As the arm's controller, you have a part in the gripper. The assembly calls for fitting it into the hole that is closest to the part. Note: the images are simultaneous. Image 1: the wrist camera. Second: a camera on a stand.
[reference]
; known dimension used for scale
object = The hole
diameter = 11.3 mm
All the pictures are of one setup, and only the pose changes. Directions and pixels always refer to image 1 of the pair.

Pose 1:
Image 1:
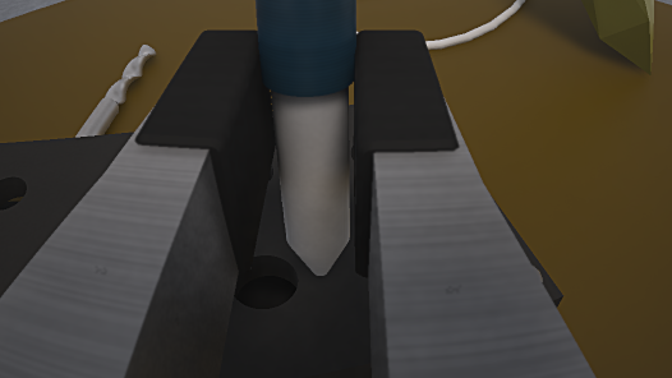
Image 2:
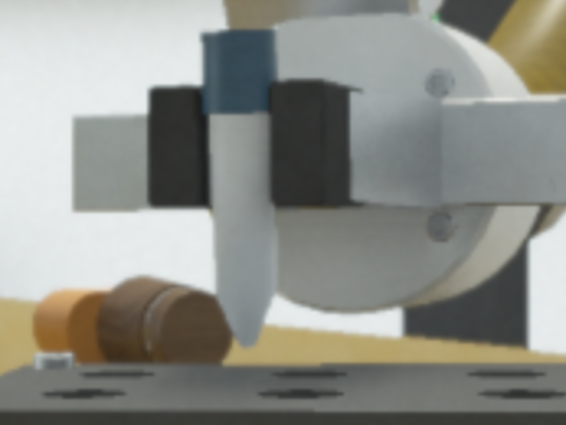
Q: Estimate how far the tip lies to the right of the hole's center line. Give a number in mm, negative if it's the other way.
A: 9
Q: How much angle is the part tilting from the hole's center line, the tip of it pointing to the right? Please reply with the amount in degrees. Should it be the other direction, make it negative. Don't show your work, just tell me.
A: 0
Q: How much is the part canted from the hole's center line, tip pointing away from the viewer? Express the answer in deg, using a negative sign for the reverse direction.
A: -4
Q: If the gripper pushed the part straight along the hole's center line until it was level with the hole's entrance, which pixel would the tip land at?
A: [321, 284]

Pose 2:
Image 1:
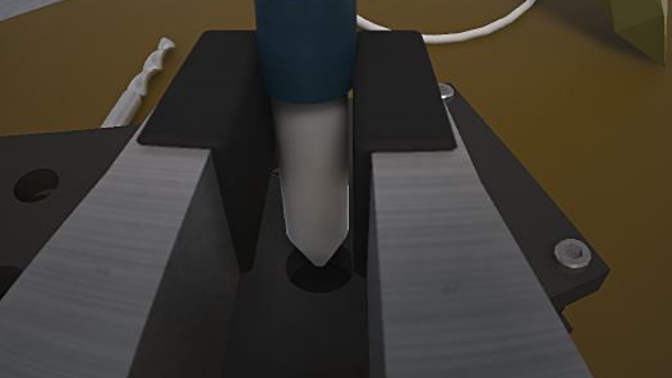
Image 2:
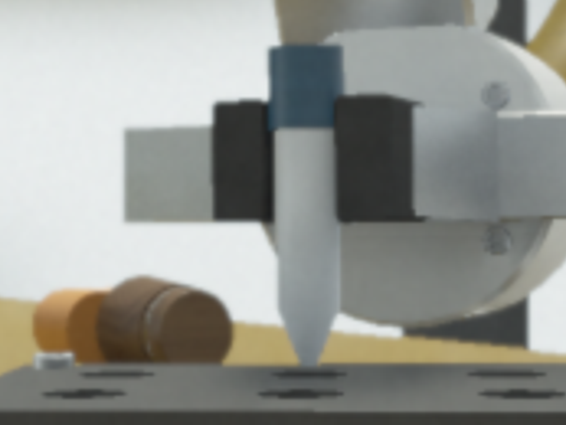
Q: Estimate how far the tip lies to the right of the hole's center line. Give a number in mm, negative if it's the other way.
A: 0
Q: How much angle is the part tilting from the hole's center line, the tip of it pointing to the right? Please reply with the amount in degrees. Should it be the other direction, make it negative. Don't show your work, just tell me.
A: 0
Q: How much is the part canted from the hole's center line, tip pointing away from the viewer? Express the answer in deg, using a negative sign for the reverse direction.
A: 0
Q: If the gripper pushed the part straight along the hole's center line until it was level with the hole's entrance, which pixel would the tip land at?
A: [319, 265]

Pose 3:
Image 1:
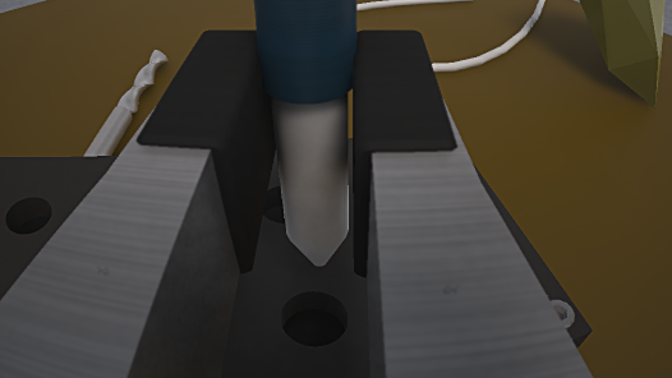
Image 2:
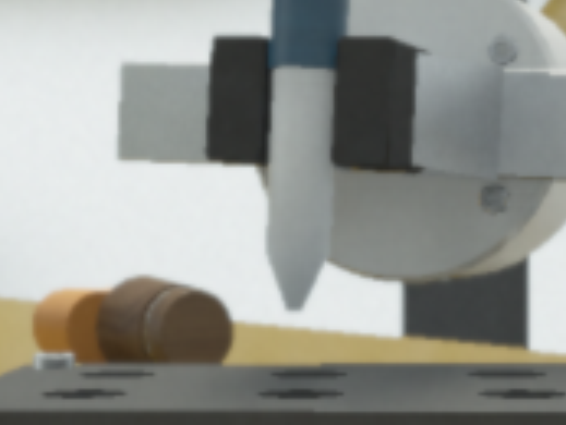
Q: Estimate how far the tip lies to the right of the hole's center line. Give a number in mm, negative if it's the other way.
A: 1
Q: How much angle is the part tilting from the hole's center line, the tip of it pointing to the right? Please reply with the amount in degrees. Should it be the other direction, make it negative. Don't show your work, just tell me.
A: 4
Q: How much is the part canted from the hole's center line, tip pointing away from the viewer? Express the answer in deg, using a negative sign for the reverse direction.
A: 0
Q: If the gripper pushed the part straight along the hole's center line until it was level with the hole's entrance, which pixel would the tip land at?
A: [318, 292]

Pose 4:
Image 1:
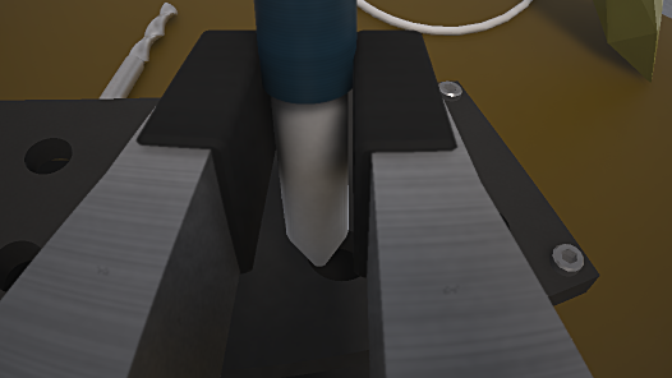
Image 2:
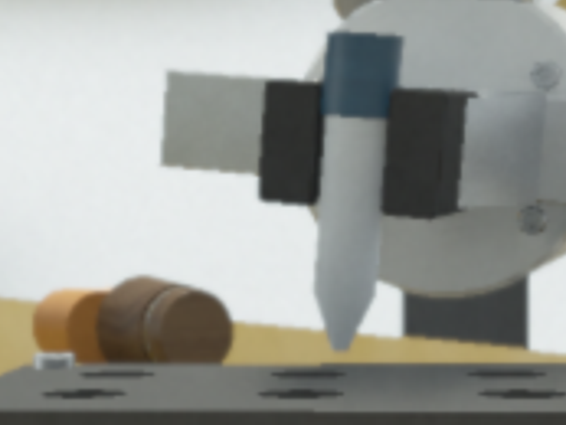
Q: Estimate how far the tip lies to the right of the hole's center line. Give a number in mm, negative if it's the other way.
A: -3
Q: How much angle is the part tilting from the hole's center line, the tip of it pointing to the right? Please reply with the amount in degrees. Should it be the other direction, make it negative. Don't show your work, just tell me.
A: 7
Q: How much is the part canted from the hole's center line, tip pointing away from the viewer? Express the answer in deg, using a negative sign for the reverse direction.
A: -3
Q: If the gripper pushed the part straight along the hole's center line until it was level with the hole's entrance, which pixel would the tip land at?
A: [318, 271]

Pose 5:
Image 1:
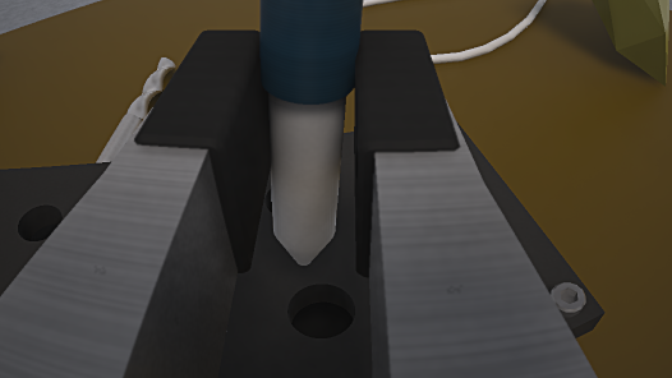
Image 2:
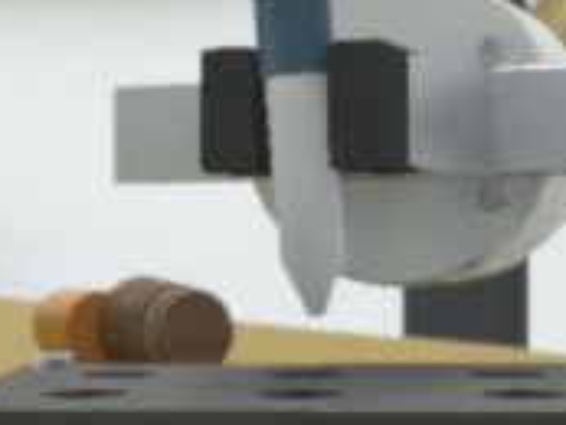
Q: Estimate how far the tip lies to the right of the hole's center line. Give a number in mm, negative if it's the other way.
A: -2
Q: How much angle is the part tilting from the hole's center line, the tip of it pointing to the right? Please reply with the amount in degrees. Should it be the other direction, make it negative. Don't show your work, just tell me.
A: -4
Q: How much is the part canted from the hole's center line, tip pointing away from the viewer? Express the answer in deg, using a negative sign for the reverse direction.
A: 1
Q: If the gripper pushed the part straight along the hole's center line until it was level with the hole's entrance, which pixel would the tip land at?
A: [306, 288]

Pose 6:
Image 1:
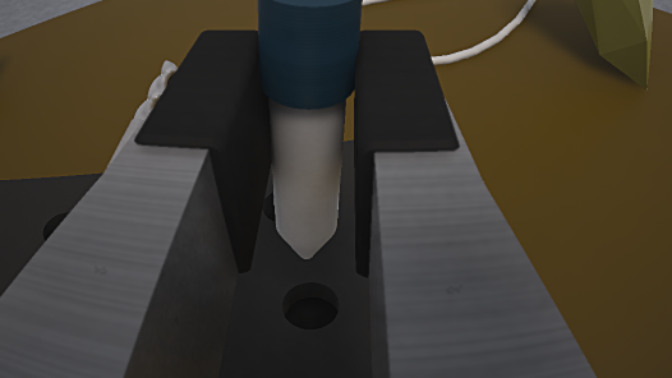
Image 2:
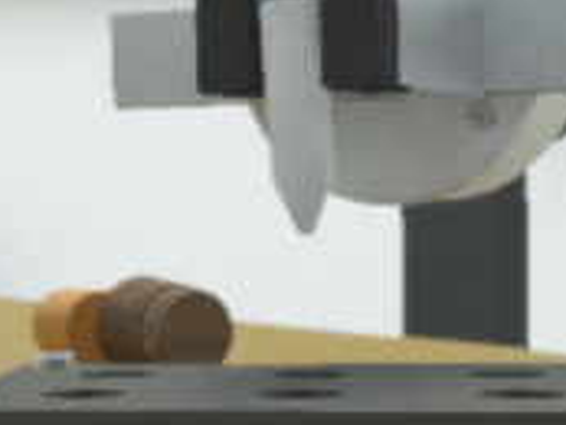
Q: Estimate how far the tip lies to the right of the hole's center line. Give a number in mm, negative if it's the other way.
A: 0
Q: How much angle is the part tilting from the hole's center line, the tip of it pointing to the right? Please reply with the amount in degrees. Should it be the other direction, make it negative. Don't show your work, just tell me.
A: -3
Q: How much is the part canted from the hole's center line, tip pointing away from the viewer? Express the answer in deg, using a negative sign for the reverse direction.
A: 1
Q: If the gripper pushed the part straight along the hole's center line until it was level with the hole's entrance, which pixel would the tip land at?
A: [313, 311]
